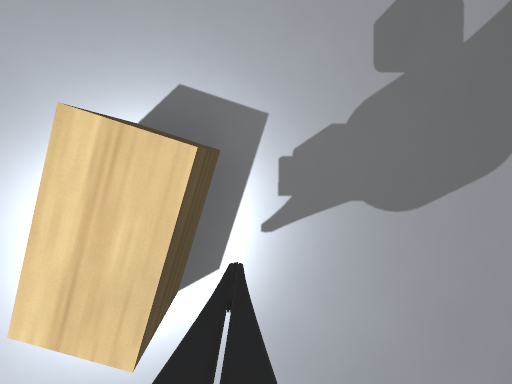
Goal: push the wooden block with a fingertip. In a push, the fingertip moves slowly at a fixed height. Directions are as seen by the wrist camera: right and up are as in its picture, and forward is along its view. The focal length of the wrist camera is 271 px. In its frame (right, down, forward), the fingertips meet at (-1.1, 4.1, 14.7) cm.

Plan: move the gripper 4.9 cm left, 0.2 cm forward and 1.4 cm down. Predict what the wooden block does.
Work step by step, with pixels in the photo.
The push goes from (236, 266) to (146, 291).
In the photo, it goes mostly left.
The center of mass is at (135, 224).
The push's line passes below the center of mass.
Pushing left, below the center of mass, turns it clockwise.
Answer: It slides, and turns clockwise by about 20° (seen from above).
